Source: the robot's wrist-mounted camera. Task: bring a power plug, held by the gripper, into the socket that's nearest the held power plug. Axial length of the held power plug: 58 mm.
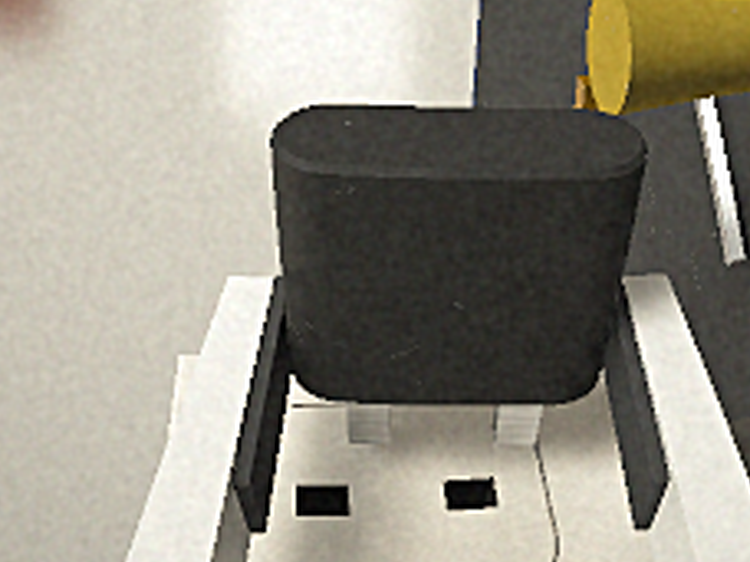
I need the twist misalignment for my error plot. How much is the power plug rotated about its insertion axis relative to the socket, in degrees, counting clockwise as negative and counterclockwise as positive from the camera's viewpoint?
-6.1°
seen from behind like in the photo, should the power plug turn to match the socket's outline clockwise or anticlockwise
anticlockwise
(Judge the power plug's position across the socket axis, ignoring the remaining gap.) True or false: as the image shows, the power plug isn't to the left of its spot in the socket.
True
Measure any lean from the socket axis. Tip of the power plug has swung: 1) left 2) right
2
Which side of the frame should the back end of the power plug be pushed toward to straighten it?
Right
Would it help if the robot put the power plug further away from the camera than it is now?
No
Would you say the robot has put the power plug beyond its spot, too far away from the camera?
Yes
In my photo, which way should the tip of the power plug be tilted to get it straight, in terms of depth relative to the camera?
Away from the camera
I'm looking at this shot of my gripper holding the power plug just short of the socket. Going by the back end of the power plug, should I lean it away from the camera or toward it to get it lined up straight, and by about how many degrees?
Toward the camera, 5.9°
